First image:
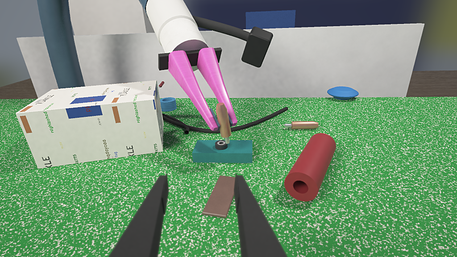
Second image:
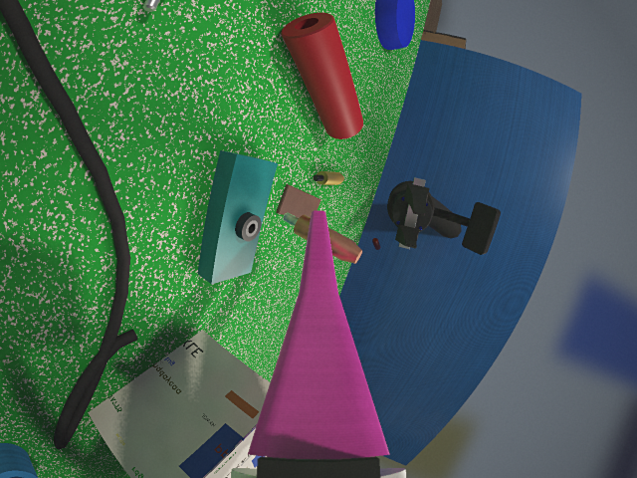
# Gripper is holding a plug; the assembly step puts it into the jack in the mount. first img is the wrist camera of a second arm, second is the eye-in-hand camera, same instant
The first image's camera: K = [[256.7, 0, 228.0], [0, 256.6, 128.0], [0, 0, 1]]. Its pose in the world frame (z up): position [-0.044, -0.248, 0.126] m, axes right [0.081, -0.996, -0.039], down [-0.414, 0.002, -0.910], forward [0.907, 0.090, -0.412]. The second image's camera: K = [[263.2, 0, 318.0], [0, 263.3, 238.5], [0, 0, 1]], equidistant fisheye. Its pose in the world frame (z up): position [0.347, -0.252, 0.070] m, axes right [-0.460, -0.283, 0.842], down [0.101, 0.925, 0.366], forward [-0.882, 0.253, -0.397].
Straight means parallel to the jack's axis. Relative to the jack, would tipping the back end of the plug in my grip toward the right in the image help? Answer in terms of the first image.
Yes

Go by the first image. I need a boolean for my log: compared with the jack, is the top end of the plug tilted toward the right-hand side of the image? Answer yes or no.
no

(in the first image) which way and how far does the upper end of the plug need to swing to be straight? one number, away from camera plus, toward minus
+2.7°

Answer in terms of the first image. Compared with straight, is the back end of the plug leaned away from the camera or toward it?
Toward the camera

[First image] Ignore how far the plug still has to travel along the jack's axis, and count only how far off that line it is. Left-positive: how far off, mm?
-7.8 mm

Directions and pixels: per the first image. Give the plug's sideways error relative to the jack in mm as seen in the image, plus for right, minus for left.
+7.8 mm

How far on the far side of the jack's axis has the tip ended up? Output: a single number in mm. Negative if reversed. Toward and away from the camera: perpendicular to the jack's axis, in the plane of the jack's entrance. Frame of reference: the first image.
-17.7

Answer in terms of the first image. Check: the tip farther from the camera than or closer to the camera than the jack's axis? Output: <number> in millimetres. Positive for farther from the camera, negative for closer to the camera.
-17.7
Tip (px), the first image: (227, 143)
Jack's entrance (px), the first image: (221, 143)
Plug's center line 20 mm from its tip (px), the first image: (224, 128)
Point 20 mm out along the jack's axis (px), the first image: (220, 128)
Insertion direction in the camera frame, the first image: [0.04, 0.91, 0.41]
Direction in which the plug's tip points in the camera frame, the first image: [0.16, 0.88, 0.45]
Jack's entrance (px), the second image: (251, 228)
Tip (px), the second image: (284, 216)
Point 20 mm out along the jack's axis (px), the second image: (279, 241)
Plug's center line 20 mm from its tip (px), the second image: (312, 231)
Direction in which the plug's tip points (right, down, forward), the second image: [-0.83, -0.46, 0.31]
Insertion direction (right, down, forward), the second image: [-0.84, -0.37, 0.40]
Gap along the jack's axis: 8.7 mm
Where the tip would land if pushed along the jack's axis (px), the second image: (273, 211)
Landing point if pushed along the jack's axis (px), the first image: (228, 149)

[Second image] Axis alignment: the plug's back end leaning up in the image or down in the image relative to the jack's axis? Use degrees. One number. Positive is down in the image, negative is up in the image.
5.3

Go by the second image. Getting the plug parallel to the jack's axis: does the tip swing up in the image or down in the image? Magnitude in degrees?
5.3 degrees down
